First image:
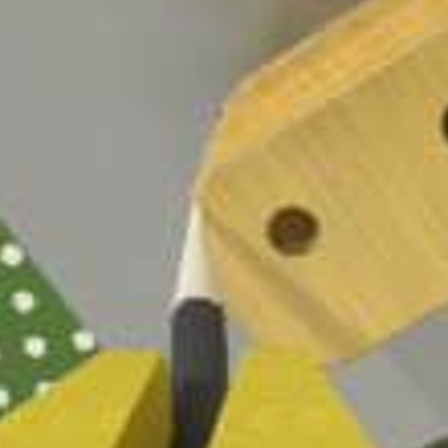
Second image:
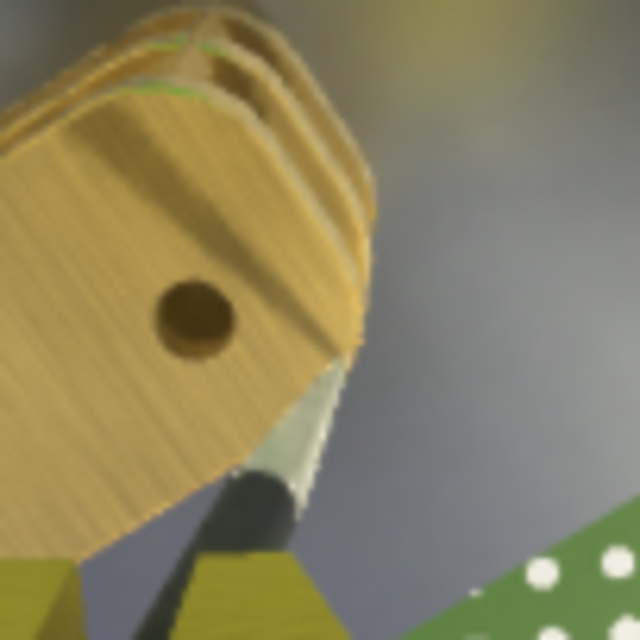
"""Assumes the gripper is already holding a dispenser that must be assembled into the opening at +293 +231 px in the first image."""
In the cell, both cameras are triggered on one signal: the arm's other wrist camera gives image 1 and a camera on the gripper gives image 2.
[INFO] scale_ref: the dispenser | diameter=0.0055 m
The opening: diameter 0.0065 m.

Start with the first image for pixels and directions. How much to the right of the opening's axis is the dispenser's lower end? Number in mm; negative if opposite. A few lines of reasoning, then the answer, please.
Leading end at (197, 208), opening at (293, 231)
Gap along the axis ≈ 0.2 mm
Pushed straight in, it lands at (197, 207)
Its miss has a component of 99.1 px left
Scale that way ≈ 8.39 px/mm
Offset = 99.1 / 8.39 = 11.8 mm
Final answer: -11.8

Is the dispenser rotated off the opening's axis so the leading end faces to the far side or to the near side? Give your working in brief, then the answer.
Leading end at (197, 208)
50 mm back along its center line: (199, 378)
If it were straight, that would be at (139, 381)
The difference has a component of 16.4 px to the near side
At about 9.52 px/mm, that's 16.4 / 9.52 = 1.7 mm
Its back end leans asin(1.7 / 50) = 2° that way, so its leading end points to the far side
Final answer: Far side
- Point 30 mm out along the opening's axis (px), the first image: (276, 328)
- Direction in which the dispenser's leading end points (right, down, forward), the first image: [-0.13, -0.44, 0.89]
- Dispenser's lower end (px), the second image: (341, 360)
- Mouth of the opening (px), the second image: (194, 320)
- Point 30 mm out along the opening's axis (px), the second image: (153, 437)
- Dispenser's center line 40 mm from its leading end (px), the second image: (246, 532)
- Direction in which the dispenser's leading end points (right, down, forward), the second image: [0.09, -0.39, 0.92]
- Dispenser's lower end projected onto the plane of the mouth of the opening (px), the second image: (341, 359)

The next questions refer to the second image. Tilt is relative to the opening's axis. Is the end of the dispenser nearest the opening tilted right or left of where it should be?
right
